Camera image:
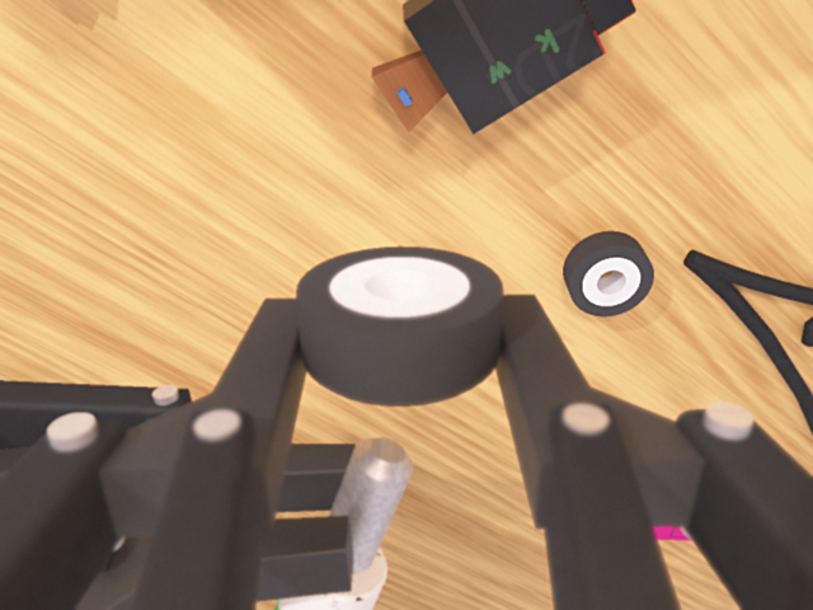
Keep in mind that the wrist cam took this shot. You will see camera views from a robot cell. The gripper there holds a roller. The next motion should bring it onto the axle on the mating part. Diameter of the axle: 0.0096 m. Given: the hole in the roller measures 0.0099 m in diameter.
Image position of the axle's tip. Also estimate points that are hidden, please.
(387, 450)
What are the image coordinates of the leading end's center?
(400, 352)
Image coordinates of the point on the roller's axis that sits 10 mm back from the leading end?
(399, 290)
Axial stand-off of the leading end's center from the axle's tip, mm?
15 mm
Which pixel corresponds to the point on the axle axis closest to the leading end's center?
(420, 370)
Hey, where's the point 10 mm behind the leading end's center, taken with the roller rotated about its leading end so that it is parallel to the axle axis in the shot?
(423, 294)
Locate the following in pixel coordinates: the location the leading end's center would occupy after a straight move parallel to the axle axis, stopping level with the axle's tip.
(369, 432)
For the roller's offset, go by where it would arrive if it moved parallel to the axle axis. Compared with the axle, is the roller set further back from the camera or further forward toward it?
Further back
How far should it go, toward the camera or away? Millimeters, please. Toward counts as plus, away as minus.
+2 mm
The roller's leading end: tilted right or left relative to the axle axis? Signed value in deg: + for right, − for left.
19
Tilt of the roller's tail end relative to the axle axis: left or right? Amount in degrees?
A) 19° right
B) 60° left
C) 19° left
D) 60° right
C
